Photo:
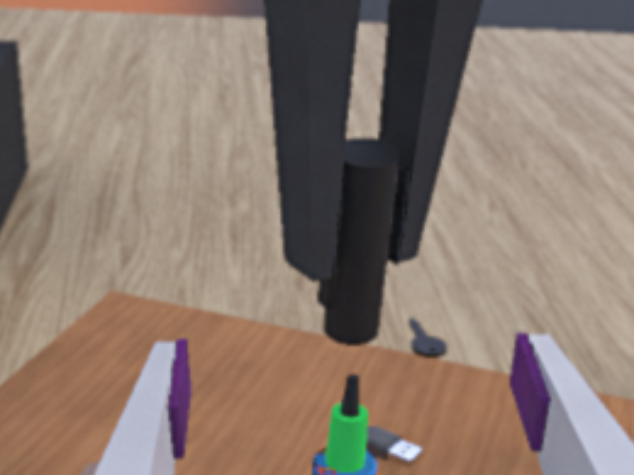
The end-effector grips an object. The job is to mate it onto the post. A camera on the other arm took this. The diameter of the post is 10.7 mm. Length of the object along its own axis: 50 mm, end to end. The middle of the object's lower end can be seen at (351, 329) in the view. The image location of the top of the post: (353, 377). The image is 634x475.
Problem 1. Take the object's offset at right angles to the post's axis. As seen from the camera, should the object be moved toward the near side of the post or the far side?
near

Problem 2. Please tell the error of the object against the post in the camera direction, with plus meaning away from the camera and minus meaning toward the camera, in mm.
+9.8 mm

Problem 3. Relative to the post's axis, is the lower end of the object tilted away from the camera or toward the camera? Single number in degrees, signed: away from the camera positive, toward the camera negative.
+9

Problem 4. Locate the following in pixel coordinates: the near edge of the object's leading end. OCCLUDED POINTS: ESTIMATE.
(349, 346)

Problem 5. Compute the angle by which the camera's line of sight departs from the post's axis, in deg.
60°

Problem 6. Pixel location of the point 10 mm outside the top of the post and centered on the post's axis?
(356, 342)

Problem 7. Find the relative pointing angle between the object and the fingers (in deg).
9°

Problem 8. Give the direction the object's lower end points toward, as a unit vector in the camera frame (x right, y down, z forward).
[-0.03, 0.75, 0.66]

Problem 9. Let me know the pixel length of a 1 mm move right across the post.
3.9

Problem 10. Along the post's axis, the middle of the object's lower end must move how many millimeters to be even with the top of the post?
8.5 mm

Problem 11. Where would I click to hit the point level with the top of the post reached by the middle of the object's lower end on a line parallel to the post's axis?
(348, 357)

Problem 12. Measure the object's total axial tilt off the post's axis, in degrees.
9°
